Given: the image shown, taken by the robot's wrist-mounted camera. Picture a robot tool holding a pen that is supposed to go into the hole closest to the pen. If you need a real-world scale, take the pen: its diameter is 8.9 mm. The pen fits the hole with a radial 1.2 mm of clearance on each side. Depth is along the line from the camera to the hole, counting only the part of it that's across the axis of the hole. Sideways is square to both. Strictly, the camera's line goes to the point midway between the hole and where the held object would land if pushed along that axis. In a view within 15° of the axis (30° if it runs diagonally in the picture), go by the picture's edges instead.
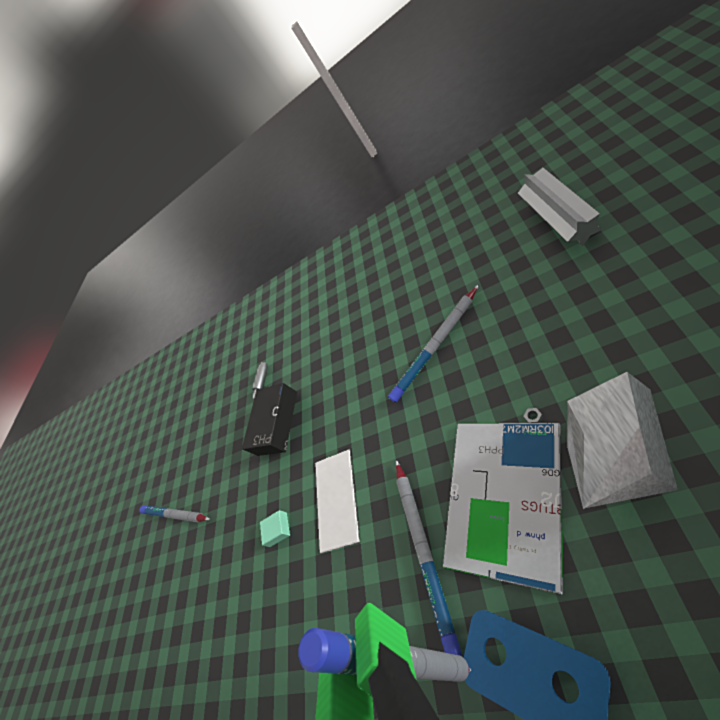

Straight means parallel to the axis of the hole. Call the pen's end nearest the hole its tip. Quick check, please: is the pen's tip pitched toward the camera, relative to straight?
No

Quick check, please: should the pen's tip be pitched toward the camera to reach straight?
Yes

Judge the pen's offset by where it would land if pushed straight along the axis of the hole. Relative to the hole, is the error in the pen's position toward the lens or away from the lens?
Away from the lens

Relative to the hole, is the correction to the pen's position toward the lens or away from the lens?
Toward the lens

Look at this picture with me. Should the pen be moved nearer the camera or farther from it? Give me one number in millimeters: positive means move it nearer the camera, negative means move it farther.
+5.9 mm

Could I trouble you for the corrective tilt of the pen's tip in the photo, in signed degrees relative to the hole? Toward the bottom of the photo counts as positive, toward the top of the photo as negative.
-4.6°

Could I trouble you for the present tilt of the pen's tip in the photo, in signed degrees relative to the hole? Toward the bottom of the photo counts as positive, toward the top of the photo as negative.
+4.6°

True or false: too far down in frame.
True
